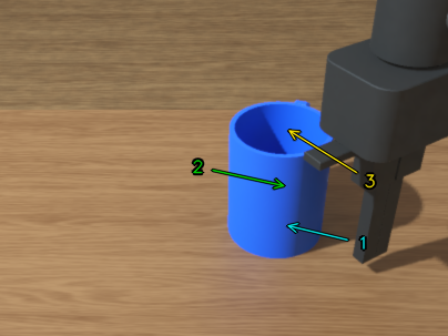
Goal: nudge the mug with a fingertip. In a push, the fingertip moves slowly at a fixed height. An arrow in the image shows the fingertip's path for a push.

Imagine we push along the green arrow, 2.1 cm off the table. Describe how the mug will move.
It slides, and turns clockwise by about 20° (seen from above).

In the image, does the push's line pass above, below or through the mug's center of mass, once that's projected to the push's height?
Above it

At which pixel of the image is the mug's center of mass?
(279, 181)

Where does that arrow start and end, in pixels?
From (212, 170) to (283, 185)
